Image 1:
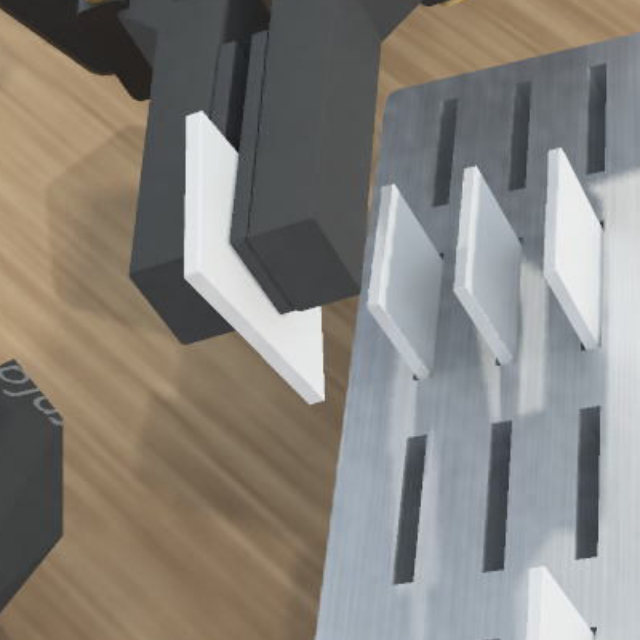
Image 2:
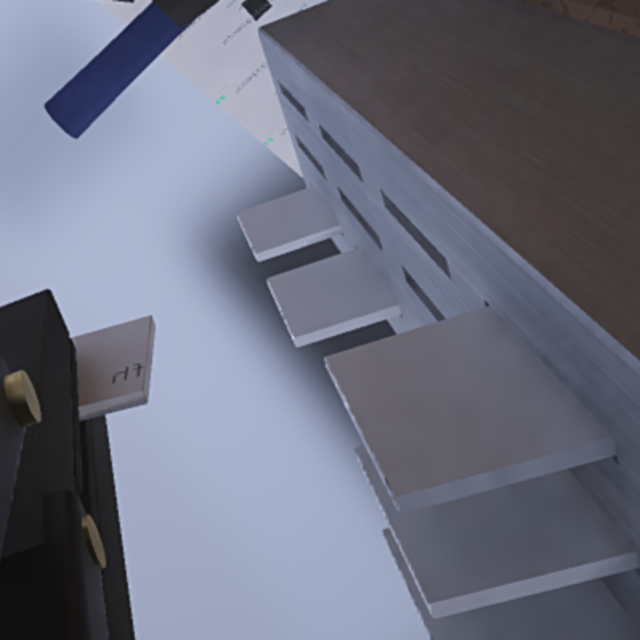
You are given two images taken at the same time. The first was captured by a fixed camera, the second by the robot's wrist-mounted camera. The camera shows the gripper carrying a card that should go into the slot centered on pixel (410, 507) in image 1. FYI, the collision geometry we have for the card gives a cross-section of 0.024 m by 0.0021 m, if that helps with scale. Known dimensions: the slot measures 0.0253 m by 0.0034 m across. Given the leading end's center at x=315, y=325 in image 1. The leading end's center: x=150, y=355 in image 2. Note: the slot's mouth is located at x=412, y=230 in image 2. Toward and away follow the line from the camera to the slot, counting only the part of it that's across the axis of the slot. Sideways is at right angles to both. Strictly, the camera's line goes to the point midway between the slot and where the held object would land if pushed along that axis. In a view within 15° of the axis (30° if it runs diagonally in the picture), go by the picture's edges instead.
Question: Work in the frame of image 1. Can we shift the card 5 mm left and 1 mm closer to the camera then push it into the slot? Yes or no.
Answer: No. Tilt the card's tail end 3° right and 4° farther from the camera, pivoting on its leading end. Turn it 7° clockwise, as seen from its tail end. Then make that move, and push it straight in.

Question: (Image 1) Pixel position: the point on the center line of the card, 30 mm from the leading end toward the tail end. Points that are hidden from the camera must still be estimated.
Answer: x=200, y=199

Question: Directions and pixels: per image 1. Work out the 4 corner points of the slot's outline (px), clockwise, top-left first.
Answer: x=406, y=437, x=427, y=434, x=413, y=582, x=391, y=585

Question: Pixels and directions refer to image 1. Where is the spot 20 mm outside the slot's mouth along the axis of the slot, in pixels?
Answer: x=353, y=438

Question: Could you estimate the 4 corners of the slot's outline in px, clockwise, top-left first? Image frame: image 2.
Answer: x=379, y=188, x=446, y=258, x=451, y=281, x=385, y=207

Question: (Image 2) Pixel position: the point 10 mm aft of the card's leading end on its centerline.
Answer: x=87, y=372

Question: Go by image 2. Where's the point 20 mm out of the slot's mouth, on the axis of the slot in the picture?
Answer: x=275, y=276

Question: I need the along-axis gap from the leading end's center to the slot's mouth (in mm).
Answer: 41 mm

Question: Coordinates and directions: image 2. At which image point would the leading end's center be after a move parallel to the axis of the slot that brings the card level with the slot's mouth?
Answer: x=429, y=264

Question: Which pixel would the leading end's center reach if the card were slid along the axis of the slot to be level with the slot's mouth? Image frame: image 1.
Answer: x=434, y=481

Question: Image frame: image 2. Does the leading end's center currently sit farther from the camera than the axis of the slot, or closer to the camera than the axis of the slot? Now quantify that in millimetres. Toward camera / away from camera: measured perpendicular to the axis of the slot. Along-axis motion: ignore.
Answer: Closer, 1 mm

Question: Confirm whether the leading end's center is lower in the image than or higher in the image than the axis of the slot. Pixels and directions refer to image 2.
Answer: Lower

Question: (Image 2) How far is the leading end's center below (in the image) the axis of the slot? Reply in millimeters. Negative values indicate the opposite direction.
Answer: 5
